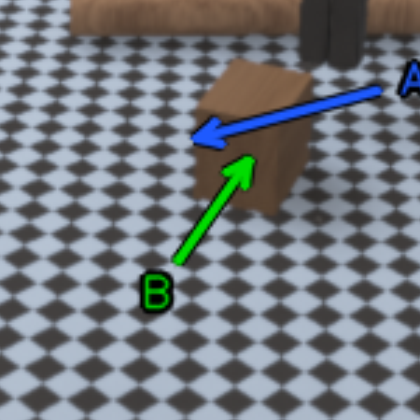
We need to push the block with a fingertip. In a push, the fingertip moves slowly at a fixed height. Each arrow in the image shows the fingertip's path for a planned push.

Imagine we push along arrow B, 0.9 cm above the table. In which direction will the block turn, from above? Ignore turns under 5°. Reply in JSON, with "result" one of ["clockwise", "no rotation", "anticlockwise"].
{"result": "no rotation"}
